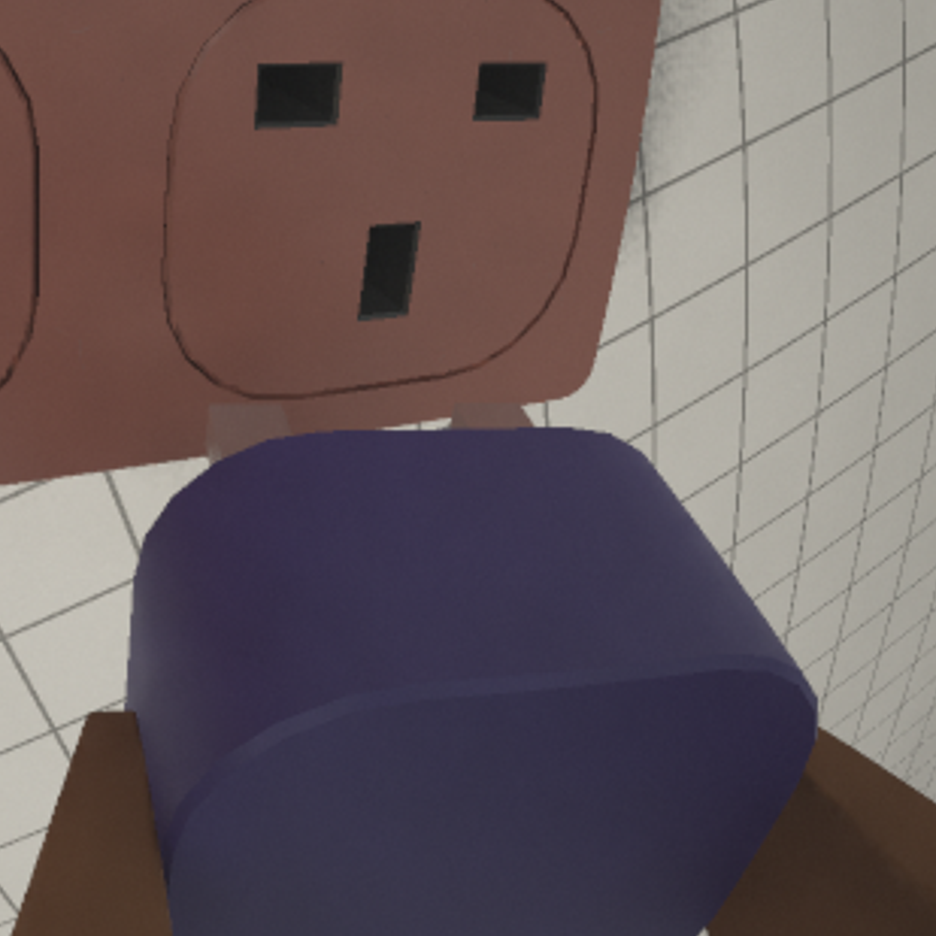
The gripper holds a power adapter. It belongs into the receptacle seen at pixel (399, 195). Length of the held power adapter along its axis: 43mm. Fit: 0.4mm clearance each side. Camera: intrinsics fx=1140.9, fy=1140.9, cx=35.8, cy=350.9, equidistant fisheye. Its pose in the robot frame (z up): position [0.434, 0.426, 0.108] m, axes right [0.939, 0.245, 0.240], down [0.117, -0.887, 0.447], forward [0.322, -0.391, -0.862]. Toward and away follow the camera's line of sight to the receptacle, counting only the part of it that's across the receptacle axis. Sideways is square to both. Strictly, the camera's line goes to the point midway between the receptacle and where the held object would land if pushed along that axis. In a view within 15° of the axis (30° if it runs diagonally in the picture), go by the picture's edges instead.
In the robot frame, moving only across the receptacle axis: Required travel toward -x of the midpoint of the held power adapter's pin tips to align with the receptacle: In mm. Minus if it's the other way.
+0.6
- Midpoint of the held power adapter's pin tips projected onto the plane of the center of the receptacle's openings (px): (306, 457)
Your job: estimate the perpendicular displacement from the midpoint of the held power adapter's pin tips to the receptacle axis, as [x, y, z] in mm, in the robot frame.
[-0.6, 27.2, 0.0]
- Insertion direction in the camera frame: [-0.24, -0.45, 0.86]
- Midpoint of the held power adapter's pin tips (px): (349, 509)
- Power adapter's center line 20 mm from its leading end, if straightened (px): (460, 648)
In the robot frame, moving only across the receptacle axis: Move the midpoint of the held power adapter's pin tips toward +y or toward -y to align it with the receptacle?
+y
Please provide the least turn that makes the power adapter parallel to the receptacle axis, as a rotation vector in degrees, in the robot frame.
[-4, 13, 0]
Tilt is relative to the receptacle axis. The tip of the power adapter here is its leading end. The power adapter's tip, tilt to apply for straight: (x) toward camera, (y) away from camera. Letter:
x
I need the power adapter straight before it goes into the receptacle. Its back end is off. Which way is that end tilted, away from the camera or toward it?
Toward the camera.
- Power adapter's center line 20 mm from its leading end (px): (405, 658)
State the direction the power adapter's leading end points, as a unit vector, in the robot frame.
[0.23, 0.07, -0.97]
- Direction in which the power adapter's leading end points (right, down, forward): [0.00, -0.47, 0.88]
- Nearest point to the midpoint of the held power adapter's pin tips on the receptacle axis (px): (455, 233)
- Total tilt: 14 degrees
